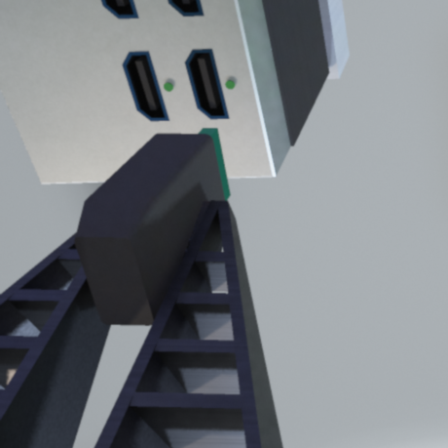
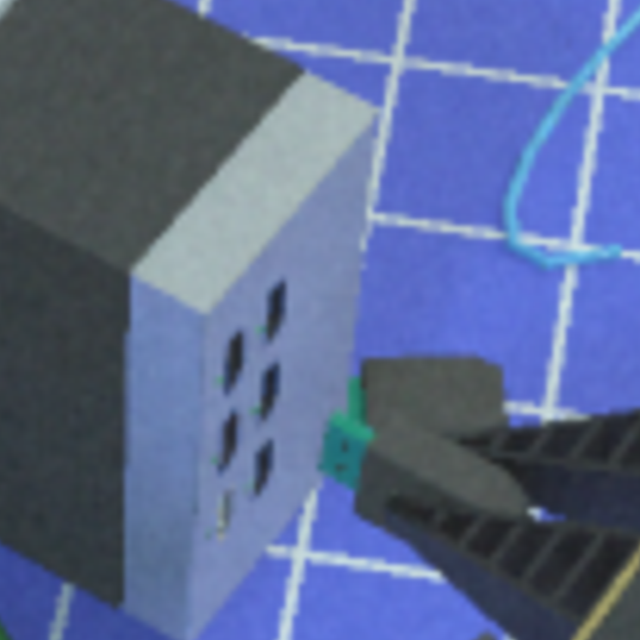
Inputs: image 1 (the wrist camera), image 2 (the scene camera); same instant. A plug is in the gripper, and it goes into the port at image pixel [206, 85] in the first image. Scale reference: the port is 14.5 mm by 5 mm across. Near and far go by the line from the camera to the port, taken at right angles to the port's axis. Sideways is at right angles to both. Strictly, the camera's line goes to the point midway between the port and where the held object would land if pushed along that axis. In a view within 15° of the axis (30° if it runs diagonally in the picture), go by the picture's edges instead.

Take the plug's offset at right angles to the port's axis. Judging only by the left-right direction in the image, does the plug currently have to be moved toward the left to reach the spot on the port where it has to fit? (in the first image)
Yes
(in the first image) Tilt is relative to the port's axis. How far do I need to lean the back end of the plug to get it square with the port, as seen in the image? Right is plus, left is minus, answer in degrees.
3°
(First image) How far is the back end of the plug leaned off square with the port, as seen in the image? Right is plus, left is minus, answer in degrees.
-3°
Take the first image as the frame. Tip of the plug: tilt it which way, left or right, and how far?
3° to the left
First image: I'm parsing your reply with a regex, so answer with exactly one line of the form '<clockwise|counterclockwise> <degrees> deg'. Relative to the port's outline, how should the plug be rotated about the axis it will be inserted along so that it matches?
counterclockwise 2 deg
